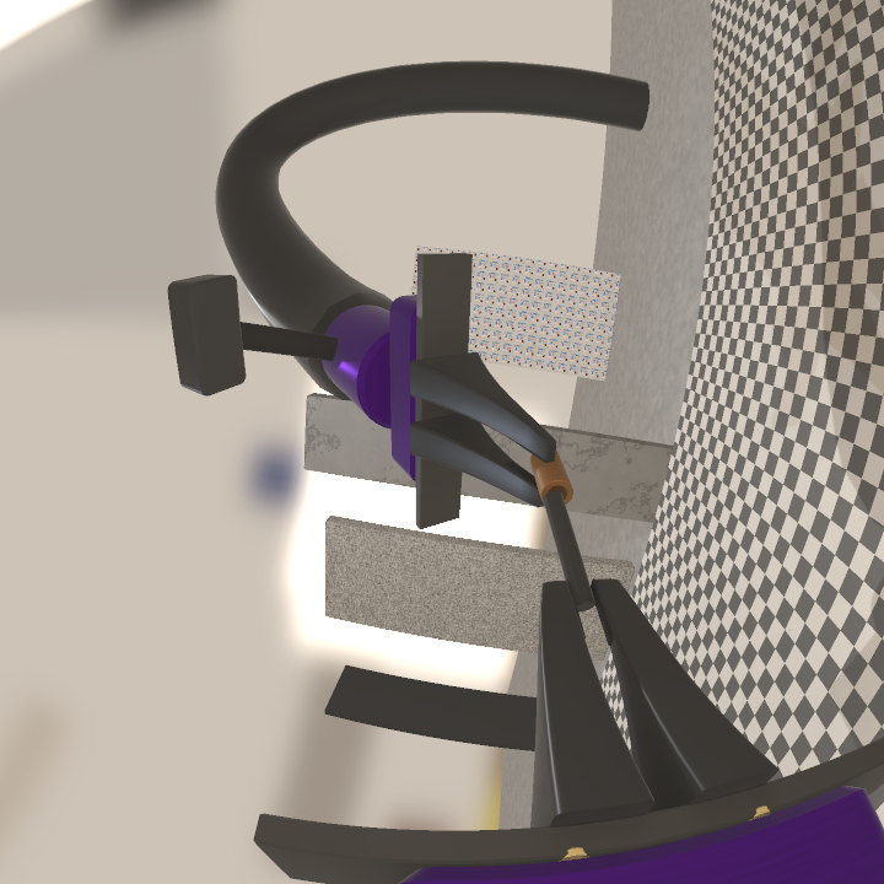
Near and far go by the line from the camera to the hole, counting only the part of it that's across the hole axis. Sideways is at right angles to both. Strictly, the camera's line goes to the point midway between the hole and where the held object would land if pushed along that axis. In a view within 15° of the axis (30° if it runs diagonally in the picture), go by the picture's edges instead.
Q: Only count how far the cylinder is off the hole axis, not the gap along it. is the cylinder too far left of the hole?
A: yes
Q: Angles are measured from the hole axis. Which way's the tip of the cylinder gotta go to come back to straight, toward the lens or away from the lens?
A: Away
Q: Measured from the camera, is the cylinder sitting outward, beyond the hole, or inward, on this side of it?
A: Inward
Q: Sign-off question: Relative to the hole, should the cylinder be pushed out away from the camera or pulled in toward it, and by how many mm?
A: Out away from the camera, 1.7 mm
